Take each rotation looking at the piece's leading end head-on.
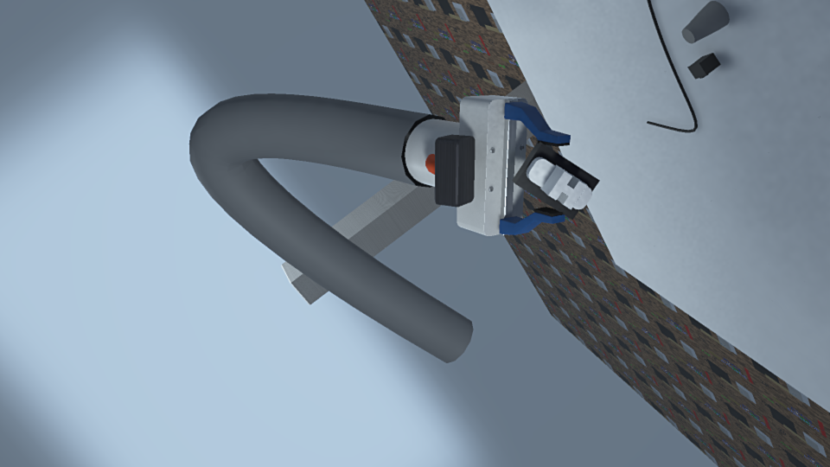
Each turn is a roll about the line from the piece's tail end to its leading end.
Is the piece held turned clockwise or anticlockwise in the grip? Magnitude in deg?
31.4° clockwise
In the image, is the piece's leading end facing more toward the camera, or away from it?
toward
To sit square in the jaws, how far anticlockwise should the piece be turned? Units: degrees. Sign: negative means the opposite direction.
31.4
